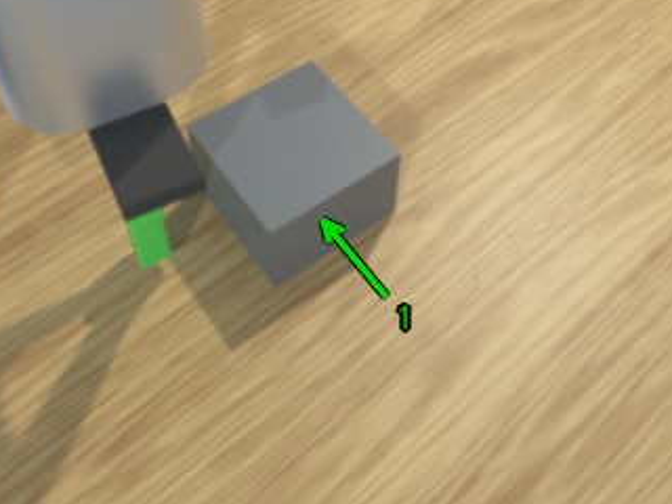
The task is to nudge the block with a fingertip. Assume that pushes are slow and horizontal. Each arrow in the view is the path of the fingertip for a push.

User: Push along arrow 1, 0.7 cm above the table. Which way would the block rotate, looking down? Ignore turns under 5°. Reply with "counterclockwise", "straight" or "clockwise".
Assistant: straight
